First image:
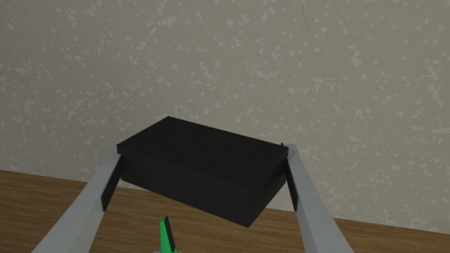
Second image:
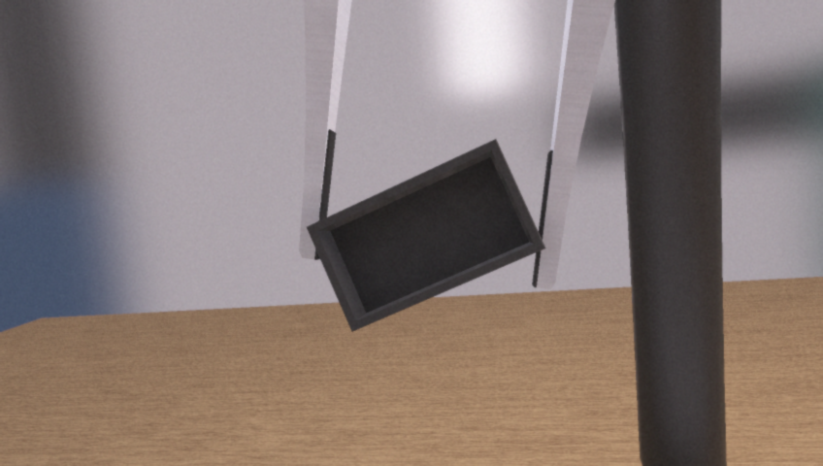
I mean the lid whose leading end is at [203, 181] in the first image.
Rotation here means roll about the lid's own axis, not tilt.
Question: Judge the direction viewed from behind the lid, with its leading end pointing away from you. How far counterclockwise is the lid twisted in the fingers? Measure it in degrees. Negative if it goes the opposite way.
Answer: -31

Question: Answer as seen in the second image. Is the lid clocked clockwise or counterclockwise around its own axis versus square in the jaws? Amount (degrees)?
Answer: counterclockwise, 31°

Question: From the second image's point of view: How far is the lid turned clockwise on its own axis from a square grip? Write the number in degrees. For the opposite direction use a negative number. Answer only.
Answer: -31

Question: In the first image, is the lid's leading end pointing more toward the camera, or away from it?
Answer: away
